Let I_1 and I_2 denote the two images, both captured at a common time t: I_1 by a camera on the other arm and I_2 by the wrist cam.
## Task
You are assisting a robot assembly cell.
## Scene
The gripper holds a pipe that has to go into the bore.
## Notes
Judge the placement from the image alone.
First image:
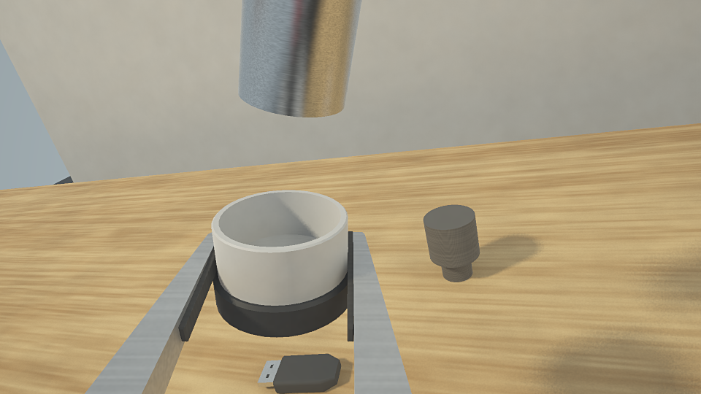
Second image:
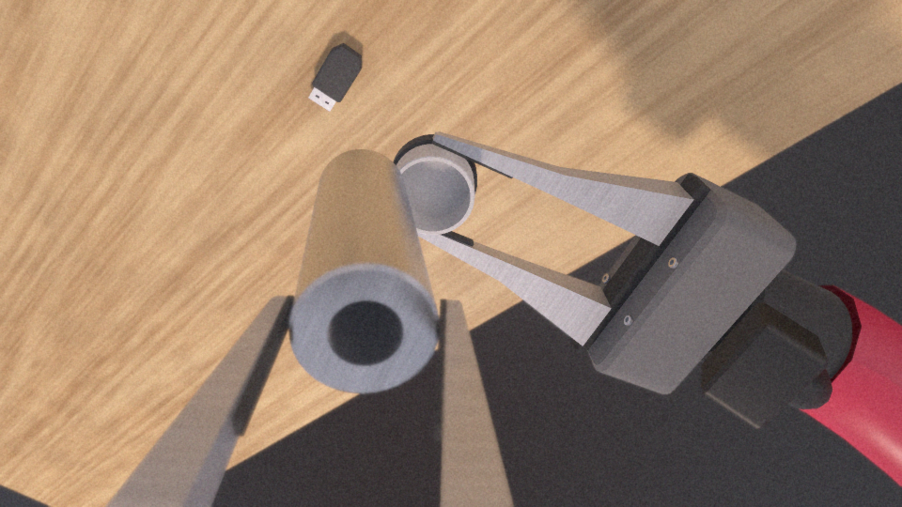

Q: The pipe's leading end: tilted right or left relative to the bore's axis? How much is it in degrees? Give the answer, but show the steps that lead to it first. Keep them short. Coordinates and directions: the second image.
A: Leading end at (362, 191)
50 mm back along its center line: (363, 244)
If it were straight, that would be at (337, 261)
The difference has a component of 22.7 px right
At about 3.62 px/mm, that's 22.7 / 3.62 = 6.3 mm
Its tail end leans asin(6.3 / 50) = 7° that way, so its leading end points left
Answer: Left, 7°

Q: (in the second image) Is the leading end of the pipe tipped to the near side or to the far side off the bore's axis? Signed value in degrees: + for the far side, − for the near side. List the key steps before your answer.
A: If it were straight, the pipe would be seen about 25° from end-on
It's seen about 17° from end-on
Its tail end leans 25 - 17 = 8° to the near side, so its leading end points to the far side
Answer: 8

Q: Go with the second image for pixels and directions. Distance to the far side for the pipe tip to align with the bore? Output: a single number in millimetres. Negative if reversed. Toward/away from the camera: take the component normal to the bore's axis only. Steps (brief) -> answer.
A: The second image: leading end at (362, 191), bore at (432, 197)
The first image: leading end at (292, 97), bore at (280, 216)
Let g be the gap along the axis, d the offset away from the second image's camera, and s the offset to the right in the second image
s ≈ -26.1 mm
In the second image it looks 0.4 mm out along the axis: 0.4 g + 0.91 d + 0.12 s = 0.4
In the first image it looks 33.9 mm out along the axis: 0.9 g - 0.02 d - 0.45 s = 33.9
Solving: g = 24.5 mm, d = -6.9 mm
Answer: 6.9
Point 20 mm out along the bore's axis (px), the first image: (275, 141)
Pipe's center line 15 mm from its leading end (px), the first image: (297, 44)
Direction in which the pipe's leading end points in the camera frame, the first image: [-0.16, 0.86, 0.49]
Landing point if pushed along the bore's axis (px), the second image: (371, 166)
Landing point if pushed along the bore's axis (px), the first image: (296, 177)

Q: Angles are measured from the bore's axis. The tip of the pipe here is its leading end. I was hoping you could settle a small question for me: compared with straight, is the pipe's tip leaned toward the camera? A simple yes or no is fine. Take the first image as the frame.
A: No

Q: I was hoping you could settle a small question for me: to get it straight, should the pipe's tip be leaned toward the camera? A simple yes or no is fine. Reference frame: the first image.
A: Yes

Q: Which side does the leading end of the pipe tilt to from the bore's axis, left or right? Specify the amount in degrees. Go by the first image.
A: Left, 8°

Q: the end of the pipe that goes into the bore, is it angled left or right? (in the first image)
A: left
